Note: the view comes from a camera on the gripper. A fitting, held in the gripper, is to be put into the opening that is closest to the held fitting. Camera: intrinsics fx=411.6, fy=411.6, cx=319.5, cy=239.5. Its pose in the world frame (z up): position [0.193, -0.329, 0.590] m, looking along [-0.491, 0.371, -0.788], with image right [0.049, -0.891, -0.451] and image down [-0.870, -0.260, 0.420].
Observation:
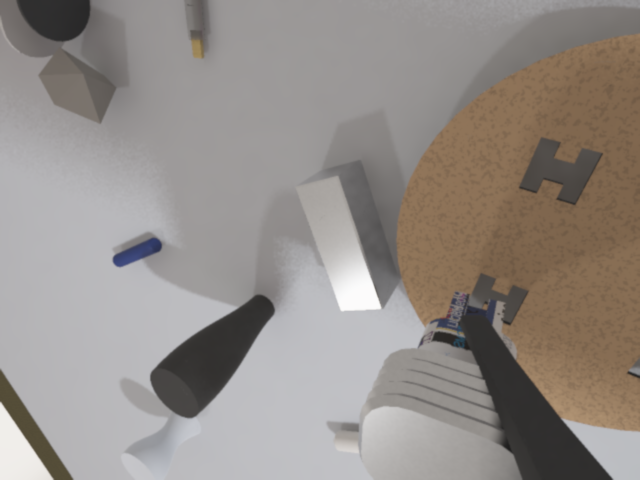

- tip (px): [475, 314]
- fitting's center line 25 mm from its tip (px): [460, 375]
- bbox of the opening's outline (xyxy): [465, 274, 528, 323]

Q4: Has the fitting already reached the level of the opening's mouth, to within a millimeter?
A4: no
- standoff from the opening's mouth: 11 mm
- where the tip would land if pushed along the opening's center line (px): [481, 294]
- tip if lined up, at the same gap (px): [491, 320]

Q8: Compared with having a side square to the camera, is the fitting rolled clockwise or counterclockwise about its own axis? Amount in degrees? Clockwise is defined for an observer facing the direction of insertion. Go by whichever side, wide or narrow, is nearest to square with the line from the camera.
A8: 1 deg counterclockwise

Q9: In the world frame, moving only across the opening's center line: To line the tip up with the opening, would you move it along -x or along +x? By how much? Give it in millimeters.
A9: 0 mm

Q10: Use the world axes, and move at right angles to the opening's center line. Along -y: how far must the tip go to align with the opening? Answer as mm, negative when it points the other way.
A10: 4

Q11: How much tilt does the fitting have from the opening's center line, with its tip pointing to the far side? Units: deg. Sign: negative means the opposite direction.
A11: -1

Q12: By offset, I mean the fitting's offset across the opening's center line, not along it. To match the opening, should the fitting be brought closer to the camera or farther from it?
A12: Farther

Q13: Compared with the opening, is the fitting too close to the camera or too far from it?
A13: Too close

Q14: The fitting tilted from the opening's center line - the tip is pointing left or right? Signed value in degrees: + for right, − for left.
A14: -1

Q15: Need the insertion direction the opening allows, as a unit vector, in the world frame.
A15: [0.00, 0.00, -1.00]

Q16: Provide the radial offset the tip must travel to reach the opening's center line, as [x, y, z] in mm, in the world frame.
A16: [-0.4, -4.2, 0.0]

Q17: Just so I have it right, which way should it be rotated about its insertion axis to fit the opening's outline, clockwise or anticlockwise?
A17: Clockwise

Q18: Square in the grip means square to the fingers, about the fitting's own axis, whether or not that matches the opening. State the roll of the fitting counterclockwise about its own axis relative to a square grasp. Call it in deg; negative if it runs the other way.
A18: 0

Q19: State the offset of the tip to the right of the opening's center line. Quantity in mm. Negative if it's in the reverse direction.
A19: -4

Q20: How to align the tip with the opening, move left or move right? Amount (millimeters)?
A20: 4 mm right
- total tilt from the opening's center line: 1 deg
